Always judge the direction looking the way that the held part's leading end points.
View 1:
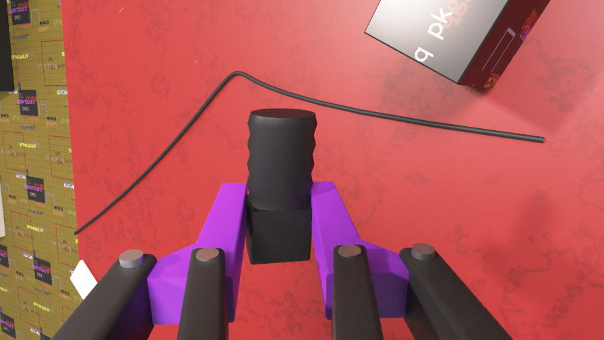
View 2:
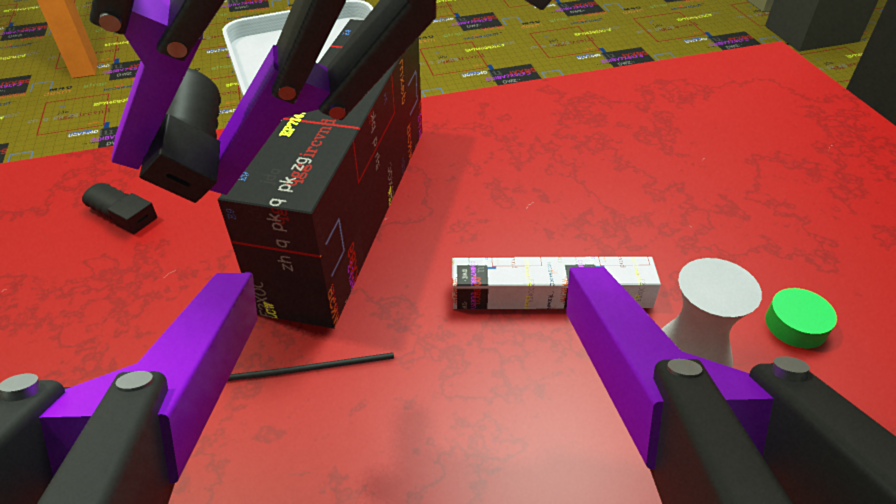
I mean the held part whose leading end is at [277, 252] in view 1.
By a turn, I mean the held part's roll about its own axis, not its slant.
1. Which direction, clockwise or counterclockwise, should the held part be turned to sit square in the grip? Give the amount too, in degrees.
clockwise, 10°
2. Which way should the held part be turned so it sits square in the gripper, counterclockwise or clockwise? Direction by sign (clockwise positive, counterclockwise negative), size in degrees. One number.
10
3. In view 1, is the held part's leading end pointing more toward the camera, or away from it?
away
